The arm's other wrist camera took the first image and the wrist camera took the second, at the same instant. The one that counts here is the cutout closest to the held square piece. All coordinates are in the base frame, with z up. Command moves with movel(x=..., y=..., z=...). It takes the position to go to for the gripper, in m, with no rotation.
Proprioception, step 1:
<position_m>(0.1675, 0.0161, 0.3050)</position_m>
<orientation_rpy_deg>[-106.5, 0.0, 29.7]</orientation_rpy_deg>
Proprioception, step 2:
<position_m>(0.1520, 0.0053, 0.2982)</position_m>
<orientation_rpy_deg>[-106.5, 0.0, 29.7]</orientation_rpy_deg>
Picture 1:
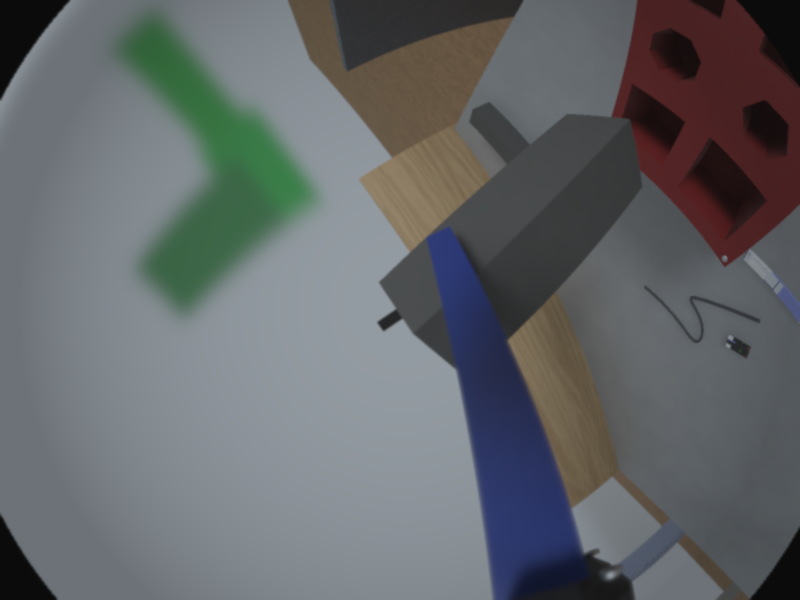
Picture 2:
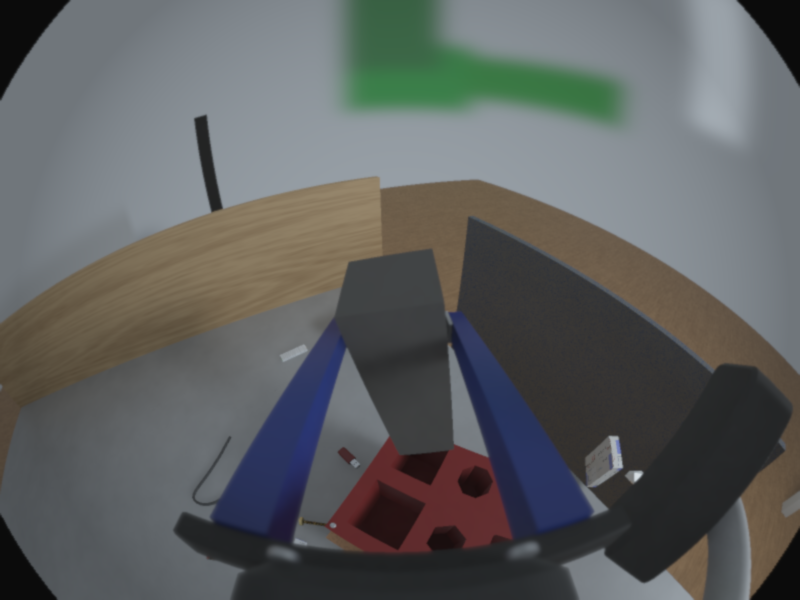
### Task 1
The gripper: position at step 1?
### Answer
(0.1675, 0.0161, 0.3050)
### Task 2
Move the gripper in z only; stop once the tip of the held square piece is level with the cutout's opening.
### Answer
movel(x=0.1520, y=0.0053, z=0.2390)
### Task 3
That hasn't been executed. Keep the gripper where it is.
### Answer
movel(x=0.1520, y=0.0053, z=0.2982)
